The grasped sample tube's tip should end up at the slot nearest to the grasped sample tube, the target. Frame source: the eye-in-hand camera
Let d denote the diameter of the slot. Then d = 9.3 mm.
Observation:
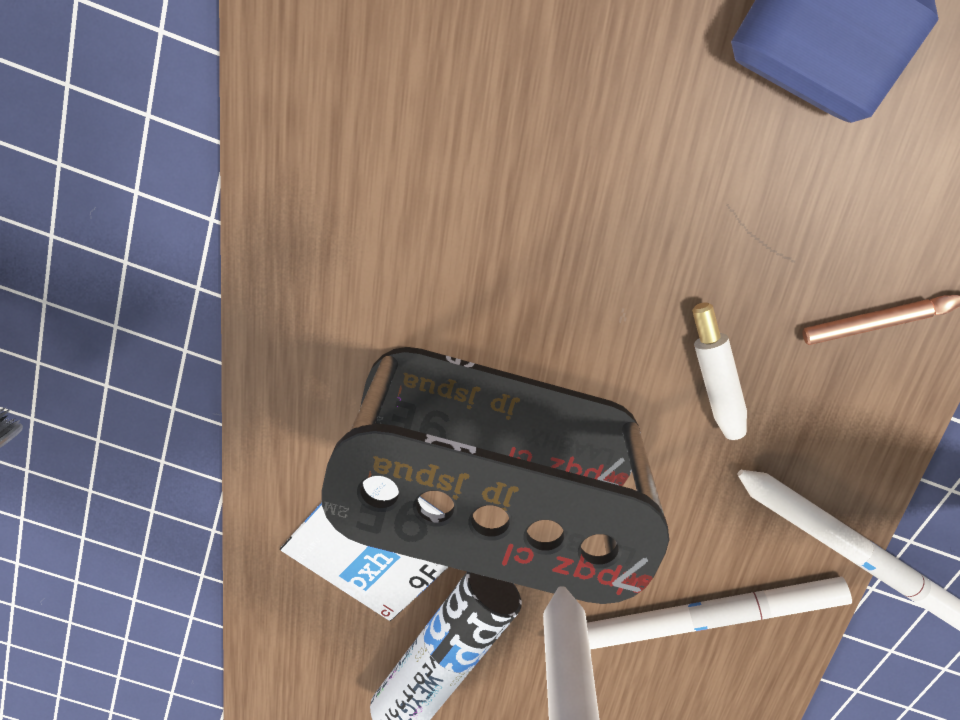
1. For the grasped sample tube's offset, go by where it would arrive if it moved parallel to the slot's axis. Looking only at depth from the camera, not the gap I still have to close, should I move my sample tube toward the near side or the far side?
Toward the far side.
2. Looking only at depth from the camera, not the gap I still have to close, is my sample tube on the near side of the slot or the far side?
It's on the near side.
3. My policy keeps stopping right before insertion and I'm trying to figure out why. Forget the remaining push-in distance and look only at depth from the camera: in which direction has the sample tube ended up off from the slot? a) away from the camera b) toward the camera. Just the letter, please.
b
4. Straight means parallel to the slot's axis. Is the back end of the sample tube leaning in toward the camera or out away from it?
toward
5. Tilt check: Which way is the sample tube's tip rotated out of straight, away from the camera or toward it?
The tip is rotated 2° away from the camera.
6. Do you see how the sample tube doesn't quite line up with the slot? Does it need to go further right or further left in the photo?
It needs to go further left.
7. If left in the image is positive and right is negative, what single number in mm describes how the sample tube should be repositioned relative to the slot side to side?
+3.1 mm
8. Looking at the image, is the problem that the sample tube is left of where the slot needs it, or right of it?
It's right of it.
